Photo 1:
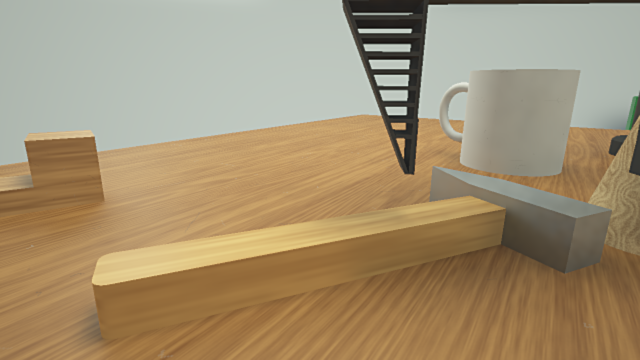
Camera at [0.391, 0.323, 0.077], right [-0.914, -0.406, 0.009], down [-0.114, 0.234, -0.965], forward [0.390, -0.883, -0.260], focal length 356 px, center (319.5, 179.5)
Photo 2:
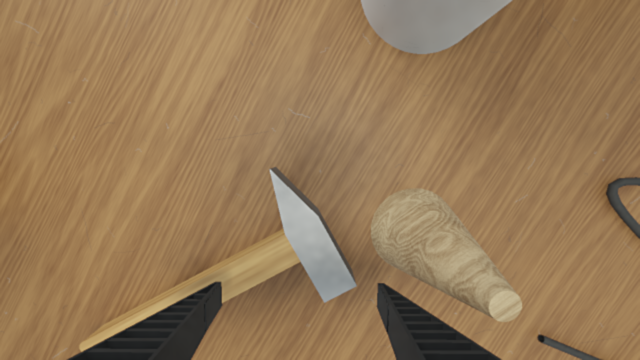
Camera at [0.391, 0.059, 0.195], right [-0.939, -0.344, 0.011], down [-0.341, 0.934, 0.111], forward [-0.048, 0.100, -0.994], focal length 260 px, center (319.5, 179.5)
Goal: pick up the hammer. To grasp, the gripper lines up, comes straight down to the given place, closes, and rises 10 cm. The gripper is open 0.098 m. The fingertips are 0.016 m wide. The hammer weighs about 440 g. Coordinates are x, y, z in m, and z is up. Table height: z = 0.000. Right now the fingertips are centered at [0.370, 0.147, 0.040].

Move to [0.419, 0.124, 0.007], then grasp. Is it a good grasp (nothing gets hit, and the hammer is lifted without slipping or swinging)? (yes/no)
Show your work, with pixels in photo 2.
Open fingertips: [185, 220] and [317, 221]
Their height above the table: 0.007 m
Way in: a finger hits the hammer at [318, 217].
Answer: no
